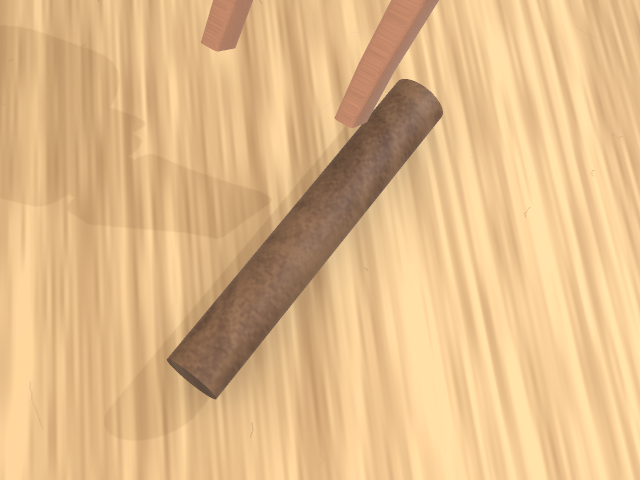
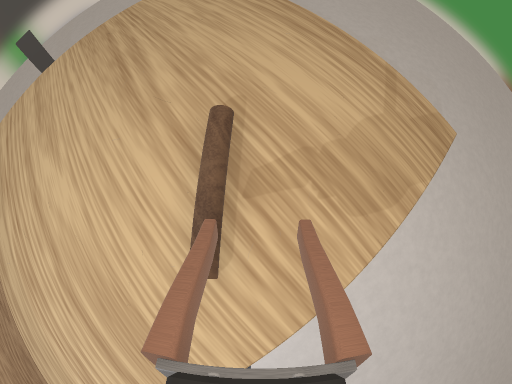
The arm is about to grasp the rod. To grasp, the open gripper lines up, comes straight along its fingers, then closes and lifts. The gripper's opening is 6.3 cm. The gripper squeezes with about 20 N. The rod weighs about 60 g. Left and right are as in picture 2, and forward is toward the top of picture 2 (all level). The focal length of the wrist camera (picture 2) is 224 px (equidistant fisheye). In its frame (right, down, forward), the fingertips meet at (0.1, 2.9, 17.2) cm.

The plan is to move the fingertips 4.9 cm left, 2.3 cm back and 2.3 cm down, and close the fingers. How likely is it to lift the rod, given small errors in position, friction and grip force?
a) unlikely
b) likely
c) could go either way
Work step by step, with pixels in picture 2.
Open fingertips: (169, 254) and (237, 258)
Their height above the table: 1.9 cm
Way in: clear.
The fingers overlap it by 1.8 cm from their tips.
Width at the pads: 2.6 cm
Once gripped, the pads press on it about 5° from head-on.
Weight: about 60 g
Center of mass: (211, 185)
The pads can hold that.
Answer: b

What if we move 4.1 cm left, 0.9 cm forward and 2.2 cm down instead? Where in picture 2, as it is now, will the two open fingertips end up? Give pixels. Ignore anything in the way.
(177, 220) and (246, 222)
